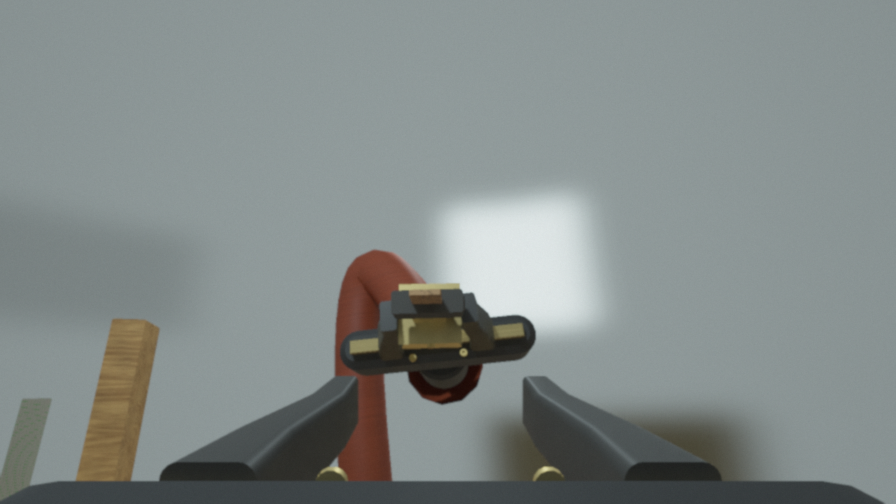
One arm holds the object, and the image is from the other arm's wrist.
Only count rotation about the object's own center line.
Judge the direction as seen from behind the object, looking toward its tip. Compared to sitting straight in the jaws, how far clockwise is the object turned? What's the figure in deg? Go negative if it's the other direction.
-4
